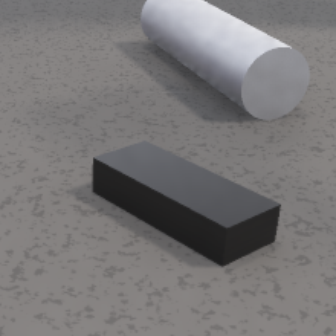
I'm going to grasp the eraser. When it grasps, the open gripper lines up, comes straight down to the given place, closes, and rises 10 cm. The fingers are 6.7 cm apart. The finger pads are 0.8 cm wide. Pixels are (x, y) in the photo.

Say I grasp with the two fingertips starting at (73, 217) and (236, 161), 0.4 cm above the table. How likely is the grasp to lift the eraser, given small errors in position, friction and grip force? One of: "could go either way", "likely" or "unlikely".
likely
